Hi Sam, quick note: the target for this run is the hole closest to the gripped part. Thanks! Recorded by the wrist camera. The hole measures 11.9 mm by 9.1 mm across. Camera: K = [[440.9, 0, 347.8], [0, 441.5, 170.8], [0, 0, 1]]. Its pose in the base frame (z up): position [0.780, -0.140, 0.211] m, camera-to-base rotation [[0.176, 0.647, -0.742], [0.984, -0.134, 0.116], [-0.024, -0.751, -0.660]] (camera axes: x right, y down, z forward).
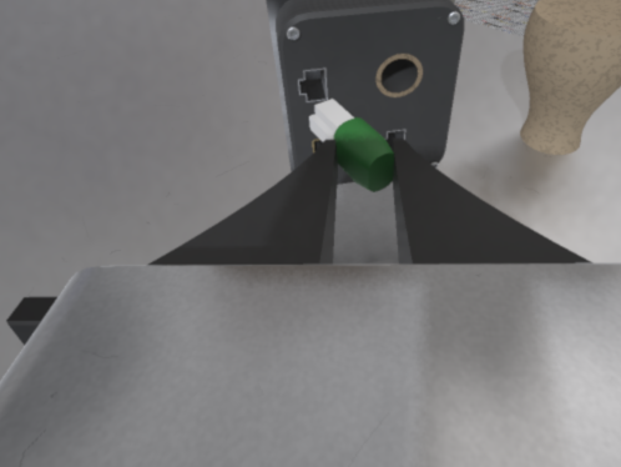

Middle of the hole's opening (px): (315, 85)
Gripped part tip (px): (324, 116)
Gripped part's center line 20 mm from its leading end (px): (358, 149)
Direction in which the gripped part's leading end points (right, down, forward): [-0.53, -0.56, 0.64]
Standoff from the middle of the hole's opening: 19.1 mm
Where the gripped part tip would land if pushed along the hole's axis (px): (317, 86)
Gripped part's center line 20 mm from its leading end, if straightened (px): (333, 155)
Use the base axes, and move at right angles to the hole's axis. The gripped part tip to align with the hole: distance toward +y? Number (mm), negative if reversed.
-0.4
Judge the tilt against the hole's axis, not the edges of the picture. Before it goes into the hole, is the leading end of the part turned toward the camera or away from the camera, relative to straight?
toward
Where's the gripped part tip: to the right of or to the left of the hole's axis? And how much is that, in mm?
0.3 mm right
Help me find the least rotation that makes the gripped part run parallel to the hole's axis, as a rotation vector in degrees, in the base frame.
[0, -1, -22]
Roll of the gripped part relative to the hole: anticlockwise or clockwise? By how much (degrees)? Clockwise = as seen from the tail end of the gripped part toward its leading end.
0 deg
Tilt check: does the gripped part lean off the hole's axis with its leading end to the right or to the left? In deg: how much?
22 deg left
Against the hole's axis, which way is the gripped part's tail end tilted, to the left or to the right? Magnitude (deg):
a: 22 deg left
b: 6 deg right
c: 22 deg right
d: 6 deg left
c
